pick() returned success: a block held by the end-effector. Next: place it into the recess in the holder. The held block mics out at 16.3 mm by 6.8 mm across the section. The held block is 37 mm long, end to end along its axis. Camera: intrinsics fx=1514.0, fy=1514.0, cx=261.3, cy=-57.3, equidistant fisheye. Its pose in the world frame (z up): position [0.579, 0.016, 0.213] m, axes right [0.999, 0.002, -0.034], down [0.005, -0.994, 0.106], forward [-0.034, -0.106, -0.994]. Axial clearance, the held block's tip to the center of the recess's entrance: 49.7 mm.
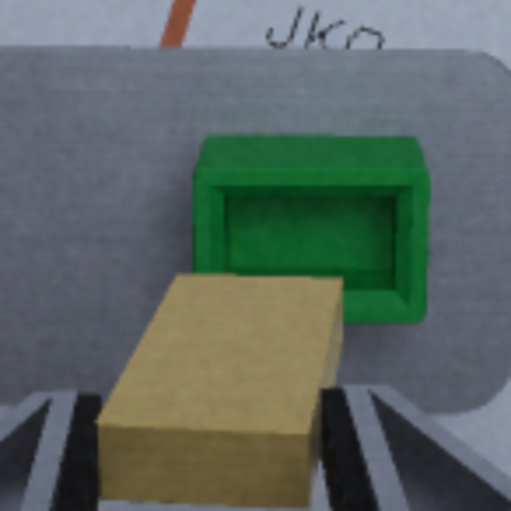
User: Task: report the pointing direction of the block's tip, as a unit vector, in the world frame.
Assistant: [0.08, 0.00, -1.00]
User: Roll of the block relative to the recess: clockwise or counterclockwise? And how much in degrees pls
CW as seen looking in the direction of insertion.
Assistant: Counterclockwise, 0.9°
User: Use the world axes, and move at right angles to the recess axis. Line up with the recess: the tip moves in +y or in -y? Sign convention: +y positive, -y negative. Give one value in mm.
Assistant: -9.5
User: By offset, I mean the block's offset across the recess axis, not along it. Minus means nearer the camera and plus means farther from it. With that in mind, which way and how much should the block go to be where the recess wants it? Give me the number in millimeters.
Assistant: +9.3 mm
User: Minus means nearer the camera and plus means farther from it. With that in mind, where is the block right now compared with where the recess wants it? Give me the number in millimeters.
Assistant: -9.3 mm
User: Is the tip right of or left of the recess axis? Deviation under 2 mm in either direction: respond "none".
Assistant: Left
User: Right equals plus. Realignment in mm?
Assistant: 5.3 mm
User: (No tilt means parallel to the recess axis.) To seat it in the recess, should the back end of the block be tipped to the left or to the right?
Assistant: right
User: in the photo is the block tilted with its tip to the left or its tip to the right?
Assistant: right
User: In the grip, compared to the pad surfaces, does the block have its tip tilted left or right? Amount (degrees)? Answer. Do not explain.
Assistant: Right, 9.2°
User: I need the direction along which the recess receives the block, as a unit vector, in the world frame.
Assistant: [0.00, 0.00, -1.00]
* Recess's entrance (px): (310, 248)
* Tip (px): (260, 307)
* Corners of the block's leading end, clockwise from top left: (177, 273), (342, 277), (342, 341), (179, 336)
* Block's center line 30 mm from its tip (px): (215, 432)
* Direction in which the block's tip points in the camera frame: [0.12, -0.11, 0.99]
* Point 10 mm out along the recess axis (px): (310, 272)
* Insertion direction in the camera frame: [0.03, -0.11, 0.99]
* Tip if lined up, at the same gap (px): (308, 395)
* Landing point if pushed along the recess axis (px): (273, 178)
